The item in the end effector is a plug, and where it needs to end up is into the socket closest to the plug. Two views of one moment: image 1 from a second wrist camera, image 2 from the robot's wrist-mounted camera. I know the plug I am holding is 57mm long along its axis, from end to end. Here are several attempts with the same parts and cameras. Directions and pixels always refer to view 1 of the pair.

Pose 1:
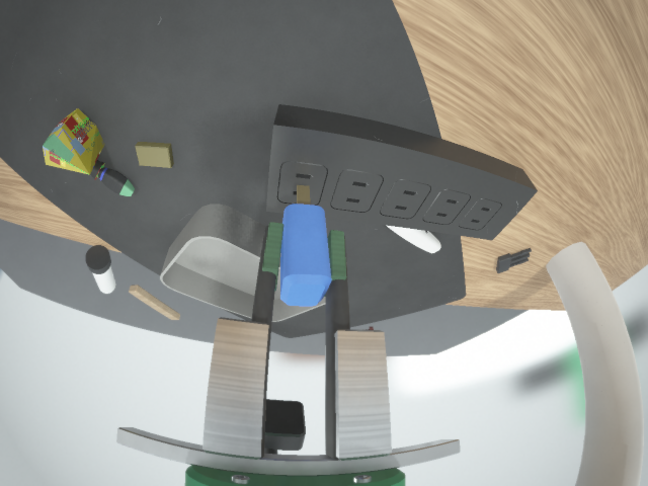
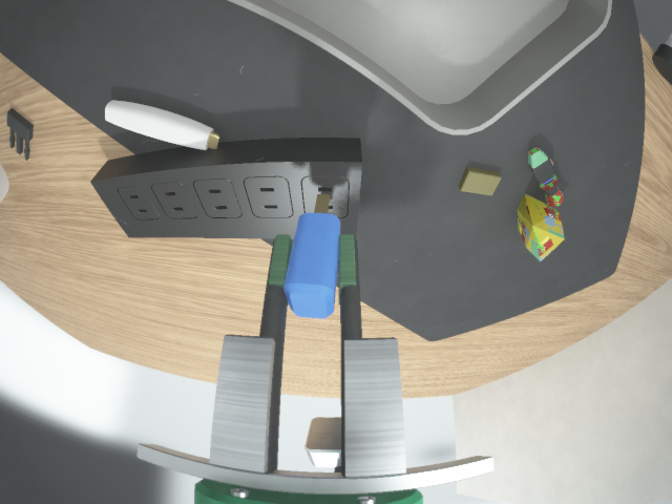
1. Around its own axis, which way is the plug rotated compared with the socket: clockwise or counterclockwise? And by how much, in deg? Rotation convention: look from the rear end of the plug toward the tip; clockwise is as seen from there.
0 degrees

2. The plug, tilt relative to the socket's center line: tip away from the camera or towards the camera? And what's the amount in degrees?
0 degrees

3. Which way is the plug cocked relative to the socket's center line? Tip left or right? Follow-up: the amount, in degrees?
left, 3 degrees

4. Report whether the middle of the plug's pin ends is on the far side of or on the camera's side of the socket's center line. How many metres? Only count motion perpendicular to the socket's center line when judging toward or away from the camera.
far side, 0.0016 m

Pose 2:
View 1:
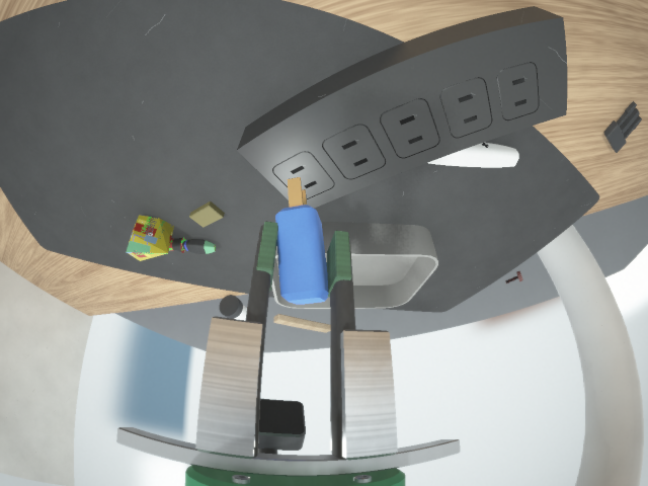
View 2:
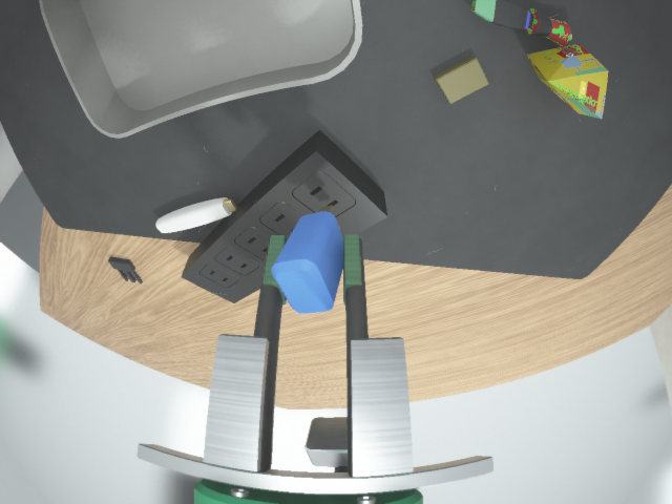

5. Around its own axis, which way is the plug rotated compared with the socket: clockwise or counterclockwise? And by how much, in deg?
clockwise, 22 degrees

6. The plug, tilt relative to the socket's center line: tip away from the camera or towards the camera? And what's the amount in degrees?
towards, 16 degrees

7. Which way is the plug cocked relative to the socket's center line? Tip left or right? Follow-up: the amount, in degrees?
left, 7 degrees

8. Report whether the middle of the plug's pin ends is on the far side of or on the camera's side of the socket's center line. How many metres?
camera's side, 0.0046 m

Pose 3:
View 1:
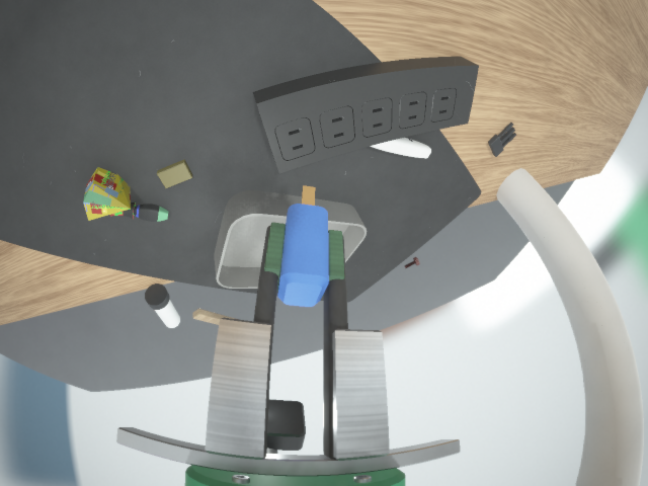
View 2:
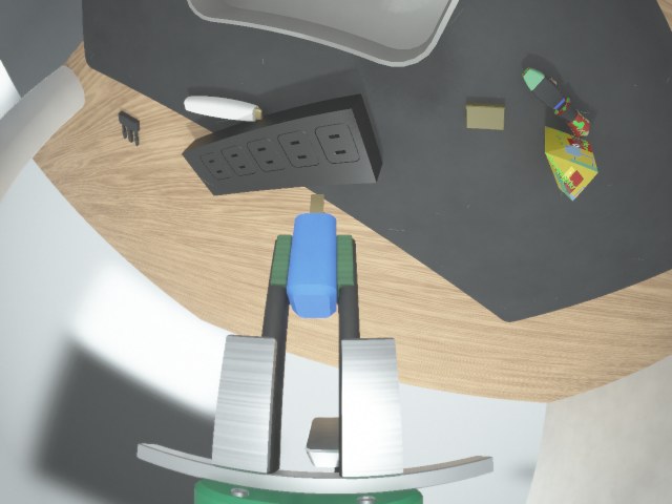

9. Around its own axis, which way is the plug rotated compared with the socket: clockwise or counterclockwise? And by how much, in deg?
clockwise, 20 degrees

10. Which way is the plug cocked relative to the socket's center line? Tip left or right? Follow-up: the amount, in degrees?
right, 18 degrees

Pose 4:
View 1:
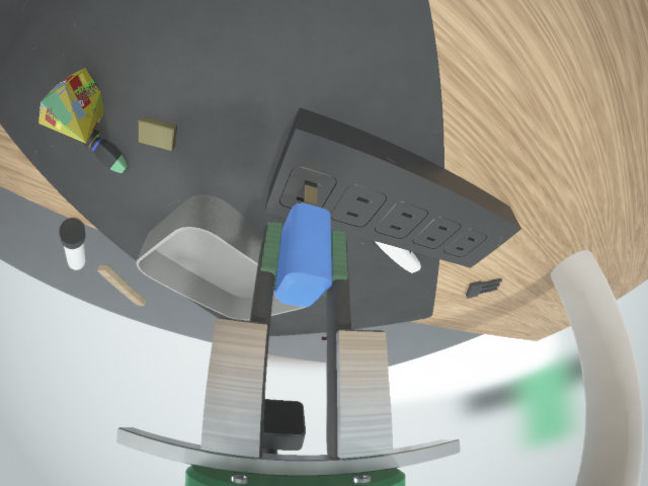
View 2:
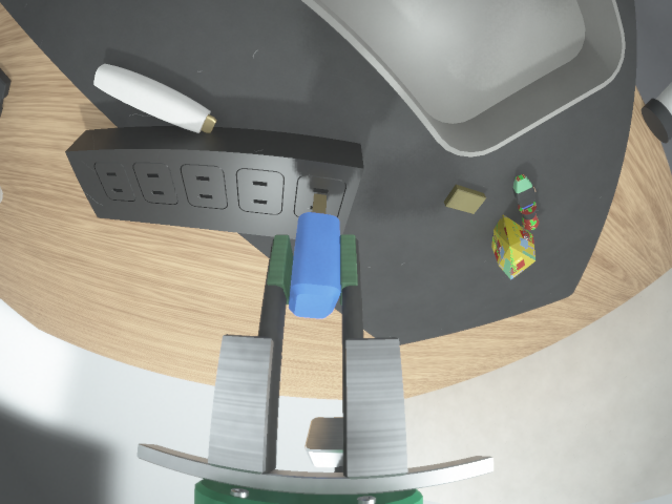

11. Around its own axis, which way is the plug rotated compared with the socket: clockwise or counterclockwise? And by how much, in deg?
0 degrees

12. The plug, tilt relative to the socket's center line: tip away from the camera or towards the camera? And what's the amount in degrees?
0 degrees

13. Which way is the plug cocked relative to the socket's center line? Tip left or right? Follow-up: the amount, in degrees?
0 degrees

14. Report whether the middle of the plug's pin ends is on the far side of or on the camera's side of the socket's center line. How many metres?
camera's side, 0.0002 m

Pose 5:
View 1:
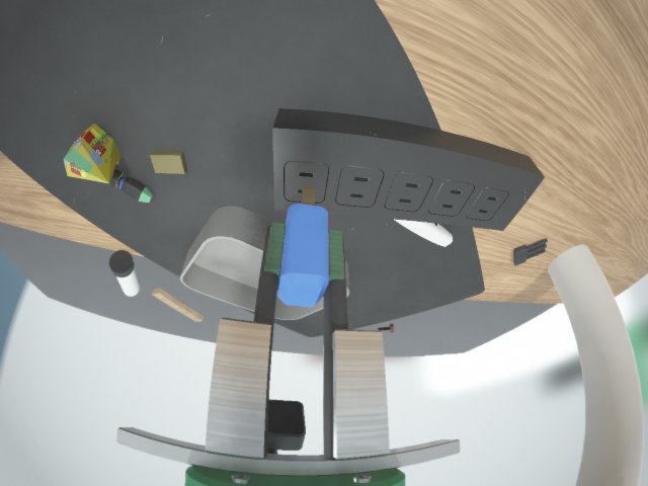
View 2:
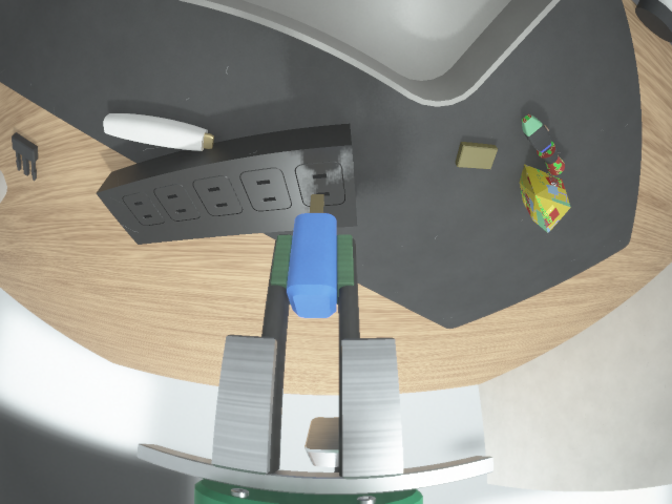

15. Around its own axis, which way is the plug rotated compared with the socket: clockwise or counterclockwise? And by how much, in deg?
clockwise, 6 degrees

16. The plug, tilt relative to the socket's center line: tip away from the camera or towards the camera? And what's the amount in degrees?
0 degrees

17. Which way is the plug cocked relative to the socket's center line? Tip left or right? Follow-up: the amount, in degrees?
0 degrees

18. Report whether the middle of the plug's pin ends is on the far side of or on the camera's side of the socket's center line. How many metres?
camera's side, 0.0020 m
